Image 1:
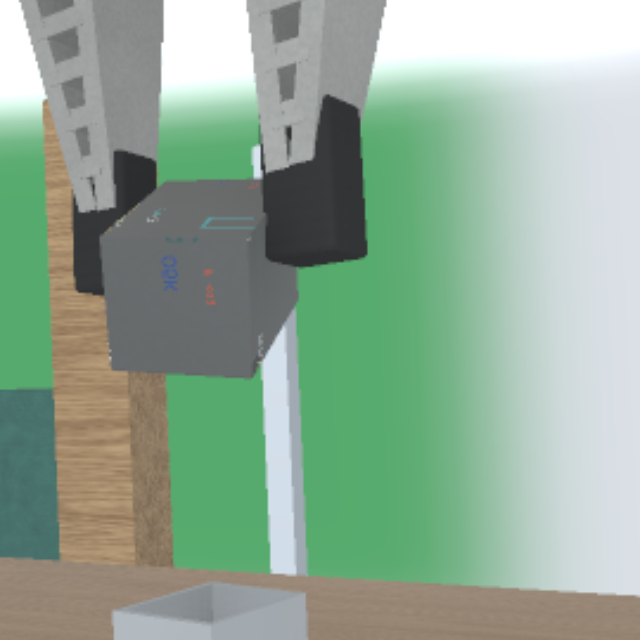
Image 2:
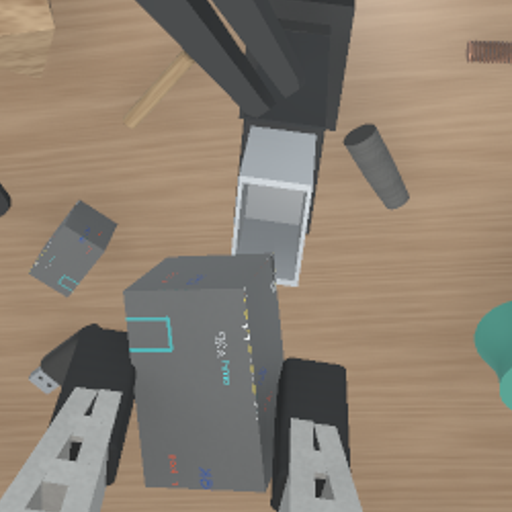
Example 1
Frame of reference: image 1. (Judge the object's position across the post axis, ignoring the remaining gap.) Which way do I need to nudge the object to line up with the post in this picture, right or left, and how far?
Left, 1.3 mm
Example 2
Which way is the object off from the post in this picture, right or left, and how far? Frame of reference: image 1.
Right, 1.3 mm
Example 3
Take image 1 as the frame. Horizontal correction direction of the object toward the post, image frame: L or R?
L
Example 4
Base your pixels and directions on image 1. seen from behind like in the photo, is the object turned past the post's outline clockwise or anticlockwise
anticlockwise
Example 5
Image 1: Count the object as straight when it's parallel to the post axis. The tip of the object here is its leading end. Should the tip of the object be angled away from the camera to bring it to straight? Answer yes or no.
no
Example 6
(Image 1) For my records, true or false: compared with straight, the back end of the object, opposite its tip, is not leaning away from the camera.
True
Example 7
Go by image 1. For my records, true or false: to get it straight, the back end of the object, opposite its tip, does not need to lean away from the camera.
False
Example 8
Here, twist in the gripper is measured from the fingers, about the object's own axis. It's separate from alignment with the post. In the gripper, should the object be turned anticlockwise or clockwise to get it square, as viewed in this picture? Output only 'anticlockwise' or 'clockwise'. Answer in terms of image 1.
clockwise
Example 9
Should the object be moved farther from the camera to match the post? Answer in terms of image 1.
Yes
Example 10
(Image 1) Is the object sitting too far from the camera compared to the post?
No
